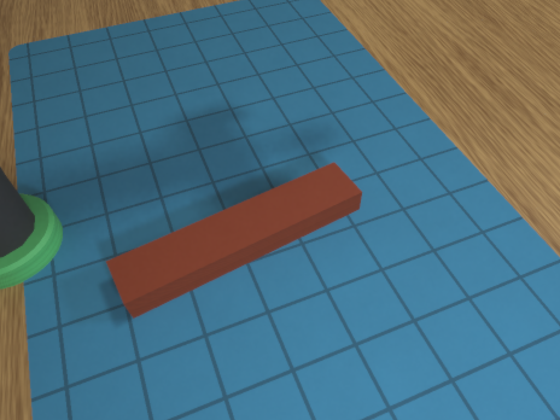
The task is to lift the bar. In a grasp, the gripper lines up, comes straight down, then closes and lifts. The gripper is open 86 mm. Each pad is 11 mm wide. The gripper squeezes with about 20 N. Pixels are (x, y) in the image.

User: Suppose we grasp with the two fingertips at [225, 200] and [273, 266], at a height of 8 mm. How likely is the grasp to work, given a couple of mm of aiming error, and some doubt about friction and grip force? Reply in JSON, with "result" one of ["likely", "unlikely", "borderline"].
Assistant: {"result": "likely"}
